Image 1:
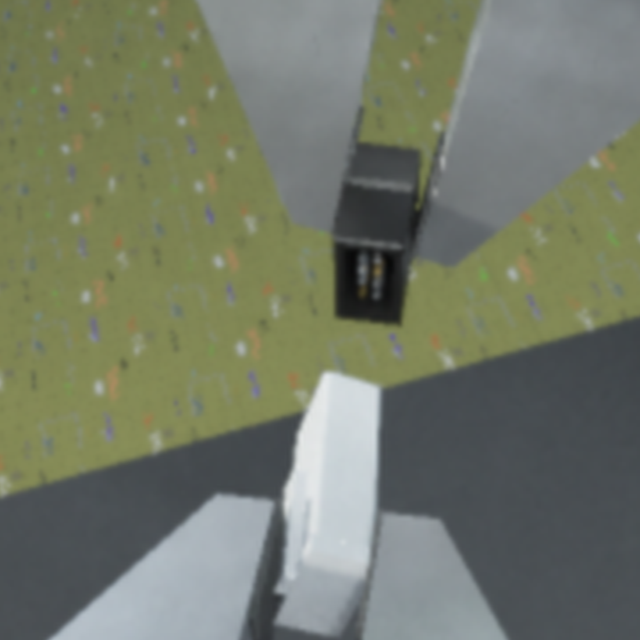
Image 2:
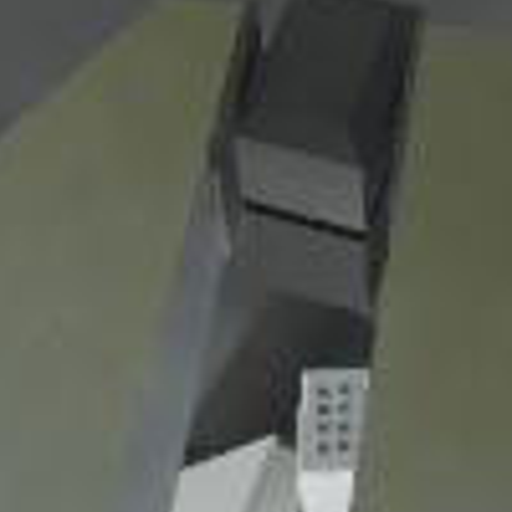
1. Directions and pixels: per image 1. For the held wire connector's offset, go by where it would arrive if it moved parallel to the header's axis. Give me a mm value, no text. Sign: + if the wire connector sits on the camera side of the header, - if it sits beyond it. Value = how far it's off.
4.9

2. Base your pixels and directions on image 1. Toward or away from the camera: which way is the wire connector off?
Toward the camera

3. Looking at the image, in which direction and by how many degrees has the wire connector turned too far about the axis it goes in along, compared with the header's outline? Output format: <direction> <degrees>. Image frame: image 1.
clockwise 19

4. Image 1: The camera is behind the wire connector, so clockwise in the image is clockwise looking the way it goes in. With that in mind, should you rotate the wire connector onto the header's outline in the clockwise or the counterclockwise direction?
Rotate it in the counterclockwise direction.

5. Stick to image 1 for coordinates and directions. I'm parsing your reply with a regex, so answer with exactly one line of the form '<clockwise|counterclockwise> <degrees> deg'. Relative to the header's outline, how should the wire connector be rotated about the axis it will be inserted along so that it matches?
counterclockwise 19 deg

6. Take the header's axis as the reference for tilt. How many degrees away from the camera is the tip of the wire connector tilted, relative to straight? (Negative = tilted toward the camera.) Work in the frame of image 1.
5°

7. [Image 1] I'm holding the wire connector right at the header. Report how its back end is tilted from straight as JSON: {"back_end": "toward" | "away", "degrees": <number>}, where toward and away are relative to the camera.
{"back_end": "toward", "degrees": 5}

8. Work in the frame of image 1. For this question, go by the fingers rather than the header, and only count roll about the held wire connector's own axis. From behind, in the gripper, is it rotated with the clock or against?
with

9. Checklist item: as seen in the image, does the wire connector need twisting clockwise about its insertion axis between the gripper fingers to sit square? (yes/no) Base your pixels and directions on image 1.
No

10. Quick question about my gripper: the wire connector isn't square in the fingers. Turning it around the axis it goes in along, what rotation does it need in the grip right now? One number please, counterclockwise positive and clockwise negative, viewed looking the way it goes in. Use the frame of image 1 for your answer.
19°

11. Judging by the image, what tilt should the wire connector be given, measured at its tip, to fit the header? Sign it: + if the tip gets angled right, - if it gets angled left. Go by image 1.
5°

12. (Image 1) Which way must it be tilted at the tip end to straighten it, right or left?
right
